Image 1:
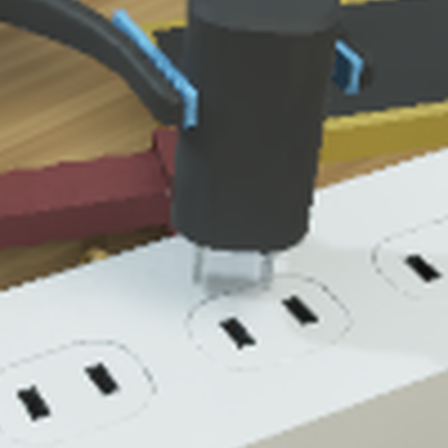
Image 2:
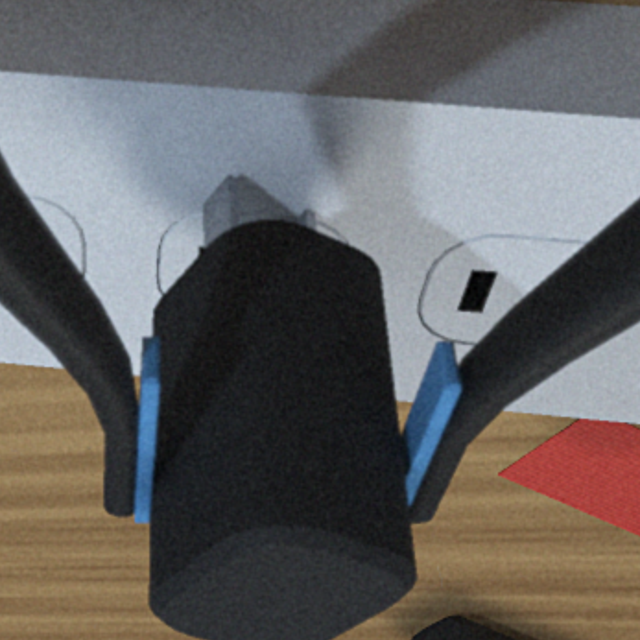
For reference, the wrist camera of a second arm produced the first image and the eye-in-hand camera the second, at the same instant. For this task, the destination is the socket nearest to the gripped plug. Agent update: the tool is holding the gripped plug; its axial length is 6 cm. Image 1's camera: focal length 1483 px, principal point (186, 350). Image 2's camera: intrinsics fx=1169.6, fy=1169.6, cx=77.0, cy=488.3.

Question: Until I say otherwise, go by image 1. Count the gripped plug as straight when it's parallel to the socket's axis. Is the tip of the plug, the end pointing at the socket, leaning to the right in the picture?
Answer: No
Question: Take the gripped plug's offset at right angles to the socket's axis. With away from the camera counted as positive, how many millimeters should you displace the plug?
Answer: -11.6 mm
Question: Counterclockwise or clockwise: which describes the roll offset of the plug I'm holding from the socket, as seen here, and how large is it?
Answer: Clockwise, 28.3°.
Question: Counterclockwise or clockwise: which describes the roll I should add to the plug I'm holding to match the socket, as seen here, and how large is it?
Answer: Counterclockwise, 28.3°.
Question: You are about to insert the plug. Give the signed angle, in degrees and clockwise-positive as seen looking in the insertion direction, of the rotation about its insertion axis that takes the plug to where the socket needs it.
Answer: -28.3°
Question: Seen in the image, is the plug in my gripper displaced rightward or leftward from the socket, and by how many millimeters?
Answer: Leftward, 6.6 mm
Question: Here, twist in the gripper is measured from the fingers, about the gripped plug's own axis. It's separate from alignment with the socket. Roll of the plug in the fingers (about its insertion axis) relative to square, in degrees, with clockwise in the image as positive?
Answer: 28.2°
